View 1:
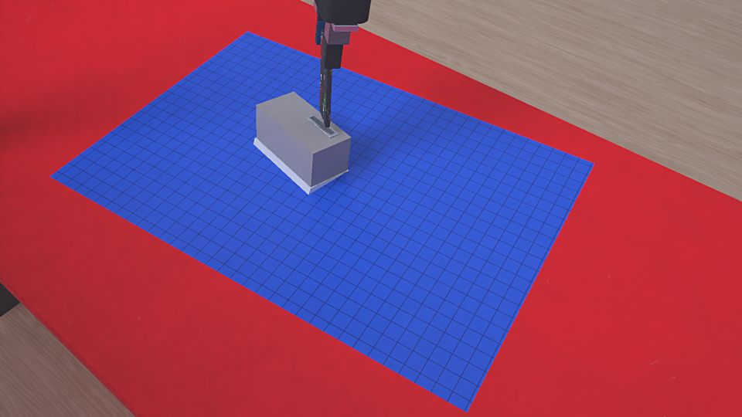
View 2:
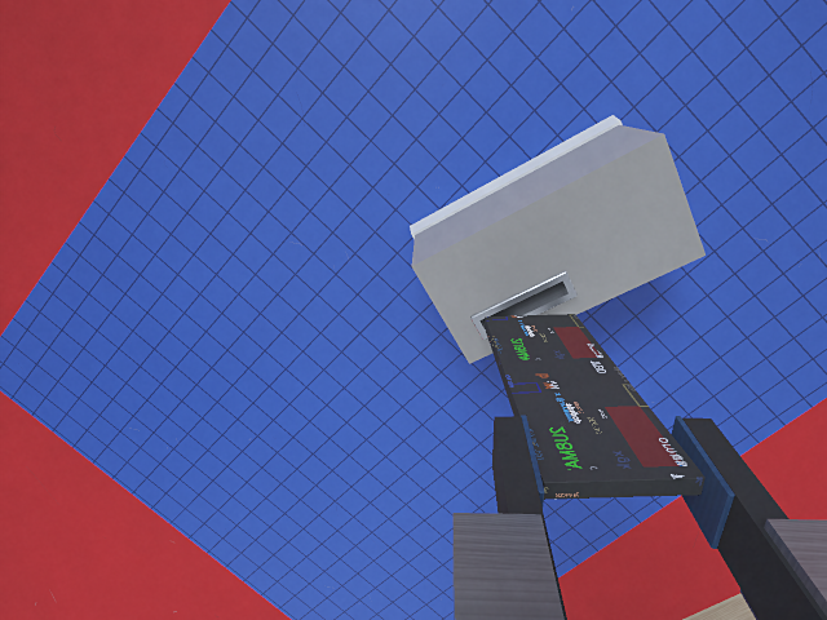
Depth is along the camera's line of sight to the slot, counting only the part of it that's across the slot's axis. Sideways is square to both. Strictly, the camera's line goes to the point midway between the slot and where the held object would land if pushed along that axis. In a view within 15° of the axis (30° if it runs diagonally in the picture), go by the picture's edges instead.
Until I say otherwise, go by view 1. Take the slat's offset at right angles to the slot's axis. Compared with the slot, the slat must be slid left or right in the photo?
Left
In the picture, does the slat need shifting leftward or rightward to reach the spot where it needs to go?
It needs shifting leftward.
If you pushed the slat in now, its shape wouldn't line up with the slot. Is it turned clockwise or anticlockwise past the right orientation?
It's turned clockwise past it.
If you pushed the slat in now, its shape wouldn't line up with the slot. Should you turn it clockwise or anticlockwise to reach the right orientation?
Turn it anticlockwise.
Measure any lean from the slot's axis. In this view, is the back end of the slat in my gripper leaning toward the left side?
Yes
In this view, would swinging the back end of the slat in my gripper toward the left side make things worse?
Yes
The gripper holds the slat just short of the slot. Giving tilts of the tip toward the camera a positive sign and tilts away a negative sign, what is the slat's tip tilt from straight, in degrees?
+1.7°
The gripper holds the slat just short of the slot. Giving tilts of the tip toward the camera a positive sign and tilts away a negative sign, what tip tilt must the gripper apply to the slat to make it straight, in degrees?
-1.7°
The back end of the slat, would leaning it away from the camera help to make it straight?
No
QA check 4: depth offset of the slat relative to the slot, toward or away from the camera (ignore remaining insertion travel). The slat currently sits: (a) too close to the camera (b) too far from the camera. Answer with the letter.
b
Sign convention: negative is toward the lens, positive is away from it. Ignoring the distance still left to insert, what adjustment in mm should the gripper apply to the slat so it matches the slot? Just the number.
-1.5
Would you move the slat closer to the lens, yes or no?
Yes
